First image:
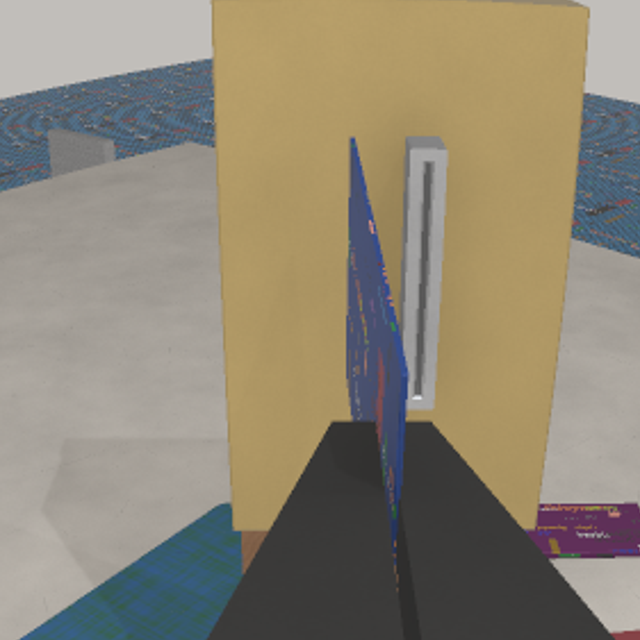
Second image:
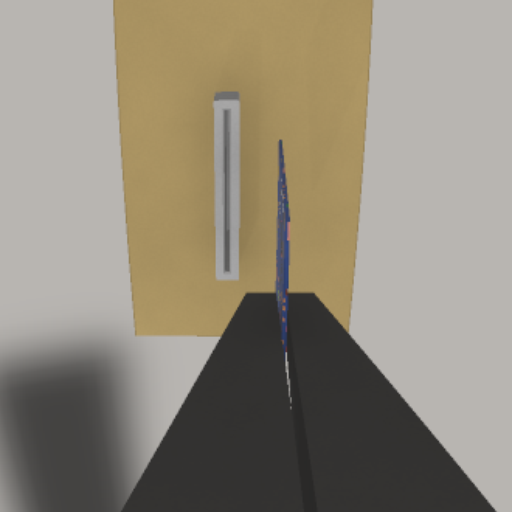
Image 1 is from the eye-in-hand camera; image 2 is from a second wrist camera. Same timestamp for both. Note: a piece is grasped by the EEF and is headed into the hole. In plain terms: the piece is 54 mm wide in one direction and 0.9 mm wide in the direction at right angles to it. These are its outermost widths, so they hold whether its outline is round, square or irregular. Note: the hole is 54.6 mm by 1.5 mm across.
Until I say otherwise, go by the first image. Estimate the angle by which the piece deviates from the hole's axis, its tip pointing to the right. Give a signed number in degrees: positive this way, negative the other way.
-1.3
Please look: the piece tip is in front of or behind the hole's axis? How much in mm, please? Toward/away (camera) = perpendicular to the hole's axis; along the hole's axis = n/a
in front, 10.8 mm
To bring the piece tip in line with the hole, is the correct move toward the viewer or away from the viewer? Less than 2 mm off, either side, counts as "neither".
away
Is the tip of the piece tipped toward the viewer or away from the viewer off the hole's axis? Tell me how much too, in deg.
toward, 6.7°
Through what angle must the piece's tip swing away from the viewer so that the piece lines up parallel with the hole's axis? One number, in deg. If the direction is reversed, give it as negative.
+6.7
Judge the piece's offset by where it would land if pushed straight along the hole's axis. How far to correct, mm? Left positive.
-14.2 mm
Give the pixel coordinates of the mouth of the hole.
(423, 285)
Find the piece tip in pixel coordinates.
(349, 259)
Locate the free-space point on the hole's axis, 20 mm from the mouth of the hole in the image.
(432, 322)
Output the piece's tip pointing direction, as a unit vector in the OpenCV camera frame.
[-0.04, -0.60, 0.80]
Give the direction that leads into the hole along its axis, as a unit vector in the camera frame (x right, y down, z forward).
[0.00, -0.51, 0.86]
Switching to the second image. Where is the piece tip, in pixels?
(278, 225)
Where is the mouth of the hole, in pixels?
(227, 194)
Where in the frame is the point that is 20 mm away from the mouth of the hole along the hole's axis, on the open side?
(226, 219)
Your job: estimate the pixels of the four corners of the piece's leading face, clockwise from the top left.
(278, 144), (281, 144), (278, 300), (275, 300)
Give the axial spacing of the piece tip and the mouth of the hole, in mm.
5.6 mm
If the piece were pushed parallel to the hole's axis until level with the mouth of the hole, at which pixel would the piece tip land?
(277, 218)
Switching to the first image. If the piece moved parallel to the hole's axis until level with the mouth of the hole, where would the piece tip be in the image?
(349, 250)
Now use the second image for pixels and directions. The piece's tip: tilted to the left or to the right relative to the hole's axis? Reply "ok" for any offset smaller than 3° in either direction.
ok
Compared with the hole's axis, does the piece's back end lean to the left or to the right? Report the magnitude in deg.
left, 2.2°
